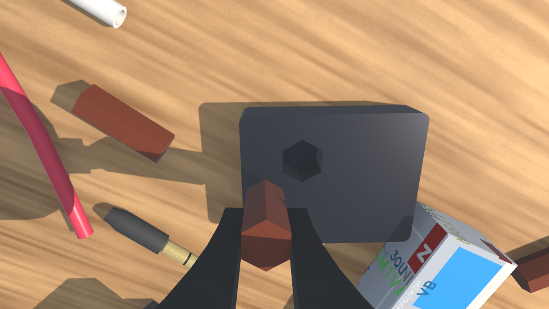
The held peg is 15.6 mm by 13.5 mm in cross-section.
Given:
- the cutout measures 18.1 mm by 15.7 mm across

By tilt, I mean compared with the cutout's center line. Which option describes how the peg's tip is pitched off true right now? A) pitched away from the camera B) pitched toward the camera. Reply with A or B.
A
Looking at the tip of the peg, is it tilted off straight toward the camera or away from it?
Away
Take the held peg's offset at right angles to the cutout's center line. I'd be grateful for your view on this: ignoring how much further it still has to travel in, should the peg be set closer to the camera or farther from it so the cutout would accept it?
closer
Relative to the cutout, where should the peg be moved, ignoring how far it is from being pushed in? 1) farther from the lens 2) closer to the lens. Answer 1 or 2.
2
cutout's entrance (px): (302, 161)
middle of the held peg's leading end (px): (264, 198)
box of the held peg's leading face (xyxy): [246, 180, 282, 216]
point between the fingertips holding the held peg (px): (265, 214)
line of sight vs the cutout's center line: 22°
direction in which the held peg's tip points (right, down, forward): [-0.04, -0.23, 0.97]
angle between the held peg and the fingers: 10°
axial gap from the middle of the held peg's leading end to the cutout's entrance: 8.5 mm
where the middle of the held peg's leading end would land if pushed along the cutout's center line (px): (264, 188)
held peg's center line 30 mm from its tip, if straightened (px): (264, 246)
